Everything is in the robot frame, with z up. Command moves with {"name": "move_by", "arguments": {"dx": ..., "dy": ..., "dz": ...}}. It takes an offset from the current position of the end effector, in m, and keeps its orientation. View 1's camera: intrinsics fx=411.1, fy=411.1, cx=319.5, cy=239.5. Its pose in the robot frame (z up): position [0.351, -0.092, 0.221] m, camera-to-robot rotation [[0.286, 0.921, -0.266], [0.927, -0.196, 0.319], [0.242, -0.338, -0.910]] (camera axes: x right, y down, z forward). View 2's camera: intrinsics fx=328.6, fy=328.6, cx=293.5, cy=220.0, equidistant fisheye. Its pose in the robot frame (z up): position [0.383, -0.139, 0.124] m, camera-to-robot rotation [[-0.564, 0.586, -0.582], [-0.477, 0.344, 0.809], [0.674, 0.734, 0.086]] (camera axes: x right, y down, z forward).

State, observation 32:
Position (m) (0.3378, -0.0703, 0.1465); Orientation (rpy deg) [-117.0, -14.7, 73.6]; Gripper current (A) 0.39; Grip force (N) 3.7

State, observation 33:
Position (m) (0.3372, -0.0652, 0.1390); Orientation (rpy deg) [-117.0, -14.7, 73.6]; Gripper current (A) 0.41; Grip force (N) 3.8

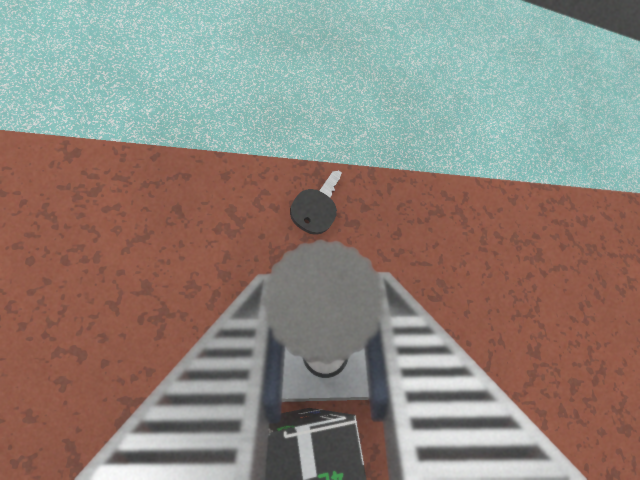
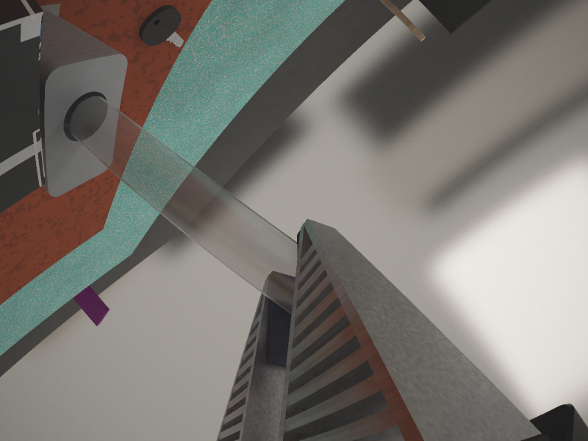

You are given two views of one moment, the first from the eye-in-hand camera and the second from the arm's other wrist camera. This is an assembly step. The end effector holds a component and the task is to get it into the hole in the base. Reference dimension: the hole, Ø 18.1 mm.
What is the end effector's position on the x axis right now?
0.3372 m
